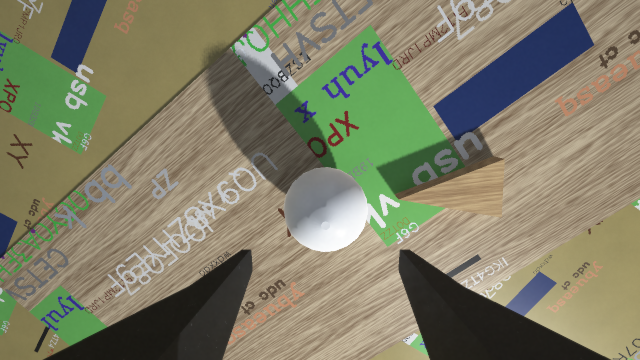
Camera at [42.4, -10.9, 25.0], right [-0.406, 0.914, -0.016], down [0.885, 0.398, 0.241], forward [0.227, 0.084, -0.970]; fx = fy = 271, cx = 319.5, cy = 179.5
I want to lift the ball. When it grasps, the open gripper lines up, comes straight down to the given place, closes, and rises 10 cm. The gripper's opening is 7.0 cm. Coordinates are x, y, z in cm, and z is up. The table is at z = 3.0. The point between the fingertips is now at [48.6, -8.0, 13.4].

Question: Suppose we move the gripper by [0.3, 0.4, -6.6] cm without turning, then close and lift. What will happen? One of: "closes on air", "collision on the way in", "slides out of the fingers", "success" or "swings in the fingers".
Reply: success
